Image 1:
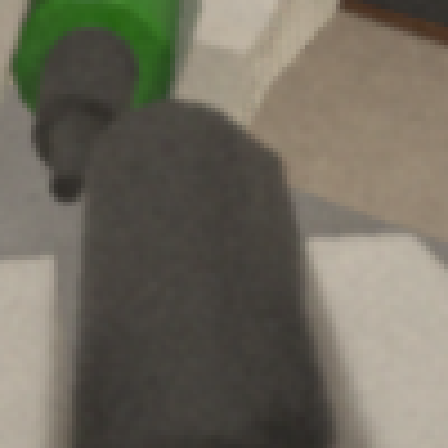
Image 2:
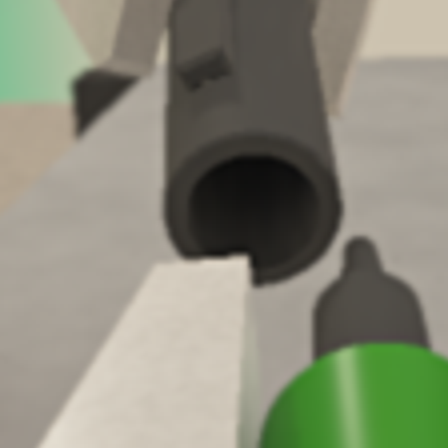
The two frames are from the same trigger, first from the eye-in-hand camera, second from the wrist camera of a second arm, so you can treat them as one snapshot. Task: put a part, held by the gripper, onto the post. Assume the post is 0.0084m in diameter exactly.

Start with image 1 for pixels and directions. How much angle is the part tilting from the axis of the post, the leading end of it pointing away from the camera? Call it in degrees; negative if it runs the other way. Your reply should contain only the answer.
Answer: 4

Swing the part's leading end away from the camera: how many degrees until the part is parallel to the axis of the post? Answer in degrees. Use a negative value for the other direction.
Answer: -4

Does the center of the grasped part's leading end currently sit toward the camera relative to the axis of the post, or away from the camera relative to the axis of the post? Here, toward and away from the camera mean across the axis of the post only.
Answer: toward

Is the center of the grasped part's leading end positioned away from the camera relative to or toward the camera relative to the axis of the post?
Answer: toward

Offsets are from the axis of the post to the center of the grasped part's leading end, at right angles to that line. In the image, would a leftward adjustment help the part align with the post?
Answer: Yes

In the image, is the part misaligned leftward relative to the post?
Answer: No
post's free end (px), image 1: (66, 189)
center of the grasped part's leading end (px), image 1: (174, 181)
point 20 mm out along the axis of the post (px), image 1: (38, 317)
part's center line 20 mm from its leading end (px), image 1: (182, 295)
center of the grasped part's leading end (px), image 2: (253, 213)
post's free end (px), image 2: (359, 250)
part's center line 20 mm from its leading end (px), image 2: (243, 95)
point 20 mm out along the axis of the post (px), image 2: (347, 143)
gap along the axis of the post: 0.7 mm
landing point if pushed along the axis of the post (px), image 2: (253, 217)
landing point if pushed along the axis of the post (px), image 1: (174, 177)

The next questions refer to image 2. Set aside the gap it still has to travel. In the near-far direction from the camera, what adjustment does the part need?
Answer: Move it farther from the camera.

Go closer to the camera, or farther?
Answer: Farther.
